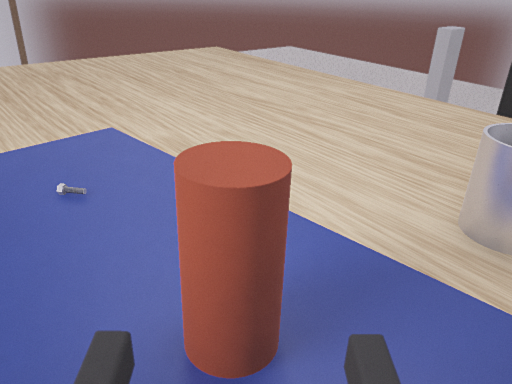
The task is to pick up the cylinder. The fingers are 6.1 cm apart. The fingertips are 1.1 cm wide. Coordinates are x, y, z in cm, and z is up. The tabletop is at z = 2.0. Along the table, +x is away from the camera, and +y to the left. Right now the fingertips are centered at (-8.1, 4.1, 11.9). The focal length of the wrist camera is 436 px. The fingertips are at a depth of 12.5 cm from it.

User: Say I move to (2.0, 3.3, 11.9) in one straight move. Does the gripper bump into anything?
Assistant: Yes.

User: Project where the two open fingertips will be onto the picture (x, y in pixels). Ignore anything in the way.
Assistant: (200, 189) and (324, 192)

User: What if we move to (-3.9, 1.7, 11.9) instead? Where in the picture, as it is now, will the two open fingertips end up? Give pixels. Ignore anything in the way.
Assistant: (227, 261) and (389, 264)

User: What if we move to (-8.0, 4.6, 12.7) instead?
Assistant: (115, 325) and (331, 328)

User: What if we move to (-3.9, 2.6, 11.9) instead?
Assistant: (202, 260) and (364, 263)

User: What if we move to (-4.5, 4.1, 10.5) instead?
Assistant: (161, 301) and (323, 303)

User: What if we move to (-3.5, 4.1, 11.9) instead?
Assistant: (164, 253) and (323, 256)
